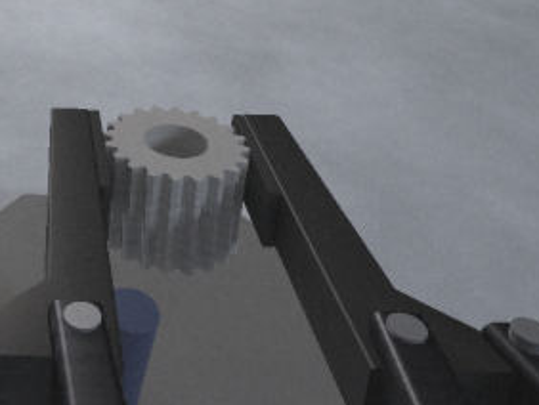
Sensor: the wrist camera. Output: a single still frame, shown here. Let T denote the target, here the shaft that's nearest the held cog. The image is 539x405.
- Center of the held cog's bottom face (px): (166, 229)
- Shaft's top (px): (131, 309)
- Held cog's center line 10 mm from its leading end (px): (171, 181)
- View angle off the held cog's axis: 55 degrees
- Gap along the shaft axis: 21.9 mm
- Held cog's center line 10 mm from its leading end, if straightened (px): (177, 185)
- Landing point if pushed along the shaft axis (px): (144, 317)

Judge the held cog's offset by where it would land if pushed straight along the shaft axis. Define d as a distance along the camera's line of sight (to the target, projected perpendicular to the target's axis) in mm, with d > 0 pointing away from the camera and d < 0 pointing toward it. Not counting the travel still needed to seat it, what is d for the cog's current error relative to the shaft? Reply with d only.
-0.9

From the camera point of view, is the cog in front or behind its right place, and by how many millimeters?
In front, 0.9 mm

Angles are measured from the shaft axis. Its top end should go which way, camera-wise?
Toward the camera.

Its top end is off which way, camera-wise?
Away from the camera.

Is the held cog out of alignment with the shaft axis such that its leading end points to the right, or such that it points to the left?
Right

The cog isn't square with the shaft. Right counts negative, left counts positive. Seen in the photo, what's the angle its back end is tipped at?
7°

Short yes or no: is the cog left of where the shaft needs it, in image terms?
No

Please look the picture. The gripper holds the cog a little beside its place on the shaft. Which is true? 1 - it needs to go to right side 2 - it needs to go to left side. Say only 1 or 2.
2
